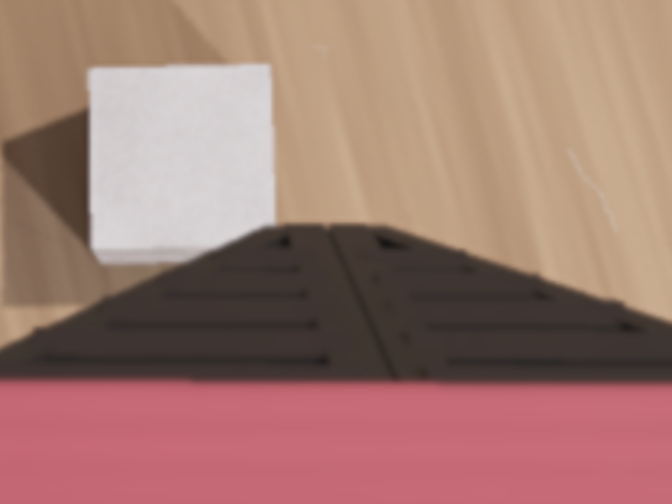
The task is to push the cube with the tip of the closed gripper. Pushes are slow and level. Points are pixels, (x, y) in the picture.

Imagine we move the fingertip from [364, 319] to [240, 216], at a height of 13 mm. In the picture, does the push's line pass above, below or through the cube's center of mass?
Through it

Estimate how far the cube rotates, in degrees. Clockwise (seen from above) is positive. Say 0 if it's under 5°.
0
